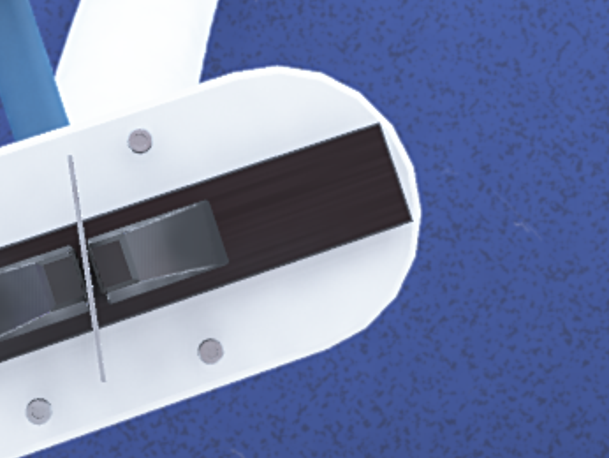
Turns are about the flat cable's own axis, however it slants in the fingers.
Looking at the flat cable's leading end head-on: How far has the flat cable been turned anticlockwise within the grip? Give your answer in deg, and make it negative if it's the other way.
-10.0
